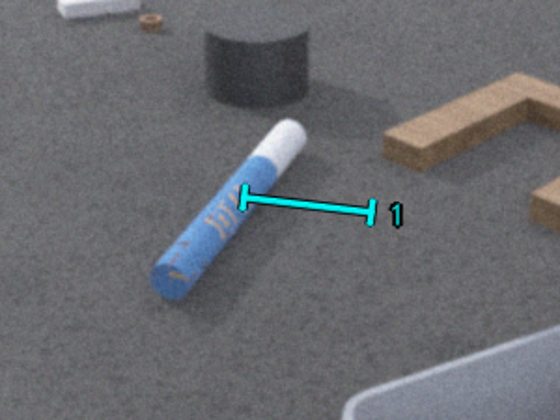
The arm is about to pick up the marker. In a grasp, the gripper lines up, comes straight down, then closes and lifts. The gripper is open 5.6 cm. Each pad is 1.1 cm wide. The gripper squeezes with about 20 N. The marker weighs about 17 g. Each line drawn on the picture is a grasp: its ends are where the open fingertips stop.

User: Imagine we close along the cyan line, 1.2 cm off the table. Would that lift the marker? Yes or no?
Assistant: No
